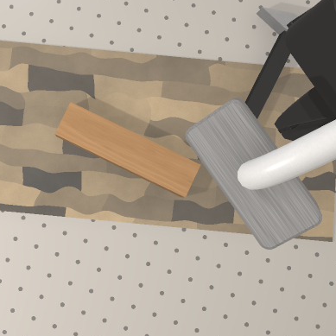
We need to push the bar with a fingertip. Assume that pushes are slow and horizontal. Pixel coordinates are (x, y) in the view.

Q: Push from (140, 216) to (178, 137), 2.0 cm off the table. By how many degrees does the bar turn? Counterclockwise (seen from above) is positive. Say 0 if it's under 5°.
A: 40
